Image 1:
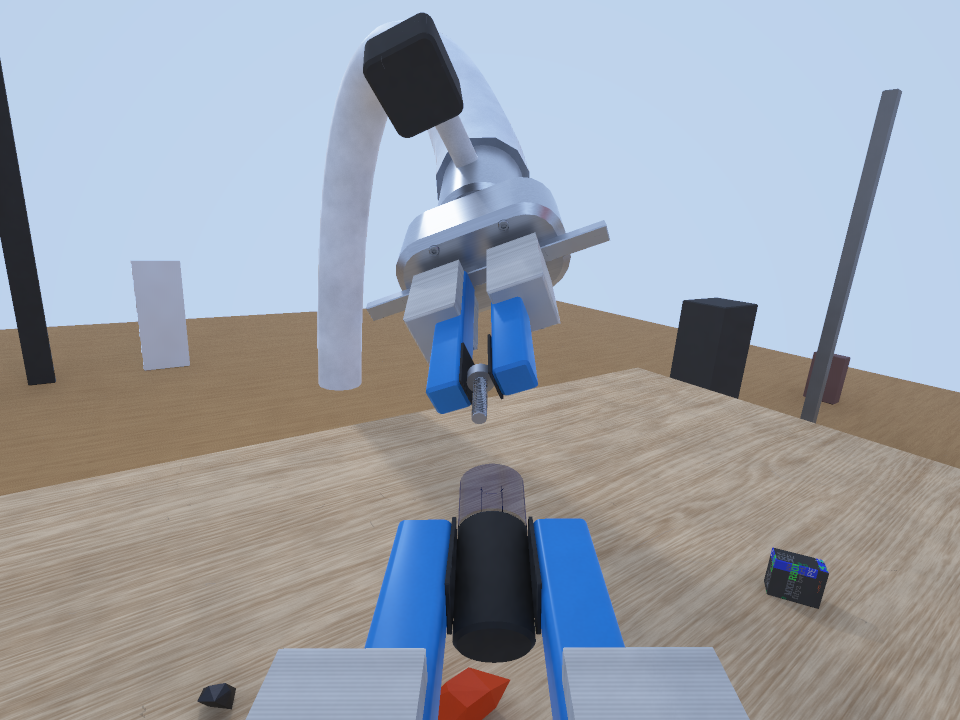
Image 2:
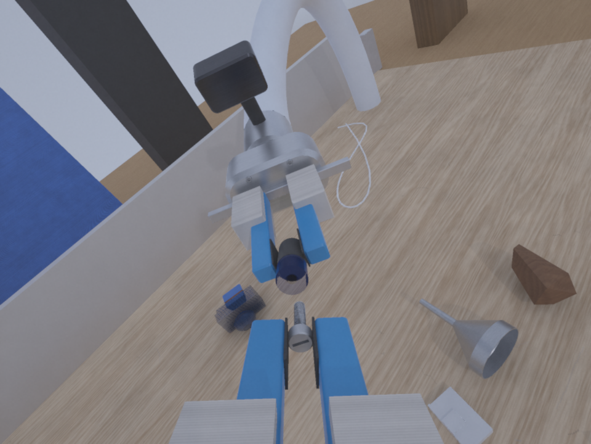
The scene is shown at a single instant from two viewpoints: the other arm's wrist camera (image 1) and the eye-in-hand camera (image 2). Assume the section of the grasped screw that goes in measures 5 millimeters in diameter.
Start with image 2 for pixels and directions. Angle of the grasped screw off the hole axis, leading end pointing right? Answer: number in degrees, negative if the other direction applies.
0
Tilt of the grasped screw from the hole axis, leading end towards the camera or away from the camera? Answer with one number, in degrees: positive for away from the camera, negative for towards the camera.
-2
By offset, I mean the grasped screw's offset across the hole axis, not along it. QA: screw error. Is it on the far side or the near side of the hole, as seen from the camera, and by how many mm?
Near side, 1.3 mm
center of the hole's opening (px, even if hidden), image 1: (491, 485)
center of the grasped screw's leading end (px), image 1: (479, 418)
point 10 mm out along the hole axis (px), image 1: (491, 457)
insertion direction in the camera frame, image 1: [-0.01, 0.60, -0.80]
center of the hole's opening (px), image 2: (291, 280)
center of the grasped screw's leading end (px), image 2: (299, 305)
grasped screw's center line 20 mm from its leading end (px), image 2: (300, 336)
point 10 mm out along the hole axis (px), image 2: (291, 290)
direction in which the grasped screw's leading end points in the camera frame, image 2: [-0.01, -0.34, 0.94]
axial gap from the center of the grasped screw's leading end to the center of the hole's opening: 0.0259 m
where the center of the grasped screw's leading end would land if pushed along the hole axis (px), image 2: (298, 277)
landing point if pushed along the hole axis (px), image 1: (478, 485)
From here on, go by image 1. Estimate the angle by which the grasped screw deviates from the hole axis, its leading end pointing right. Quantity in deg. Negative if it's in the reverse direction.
-1
